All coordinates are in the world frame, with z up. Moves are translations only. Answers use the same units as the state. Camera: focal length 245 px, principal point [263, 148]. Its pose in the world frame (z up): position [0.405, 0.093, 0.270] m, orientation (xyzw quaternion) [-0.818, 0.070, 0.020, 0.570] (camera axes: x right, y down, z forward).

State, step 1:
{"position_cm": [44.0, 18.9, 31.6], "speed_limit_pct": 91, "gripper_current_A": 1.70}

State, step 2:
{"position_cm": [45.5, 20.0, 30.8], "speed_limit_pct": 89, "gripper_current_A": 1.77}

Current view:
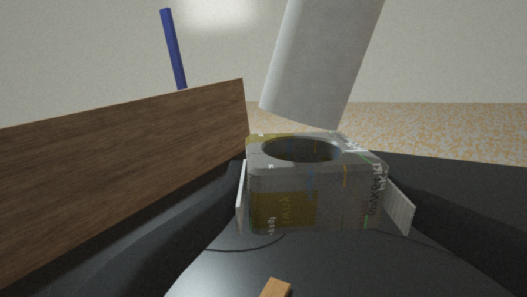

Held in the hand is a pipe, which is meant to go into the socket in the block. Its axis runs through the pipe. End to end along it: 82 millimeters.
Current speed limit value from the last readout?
89%
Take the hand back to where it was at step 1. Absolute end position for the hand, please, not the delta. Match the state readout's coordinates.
[44.0, 18.9, 31.6]
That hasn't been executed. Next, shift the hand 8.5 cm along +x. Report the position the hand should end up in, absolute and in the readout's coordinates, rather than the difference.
[54.0, 20.0, 30.8]
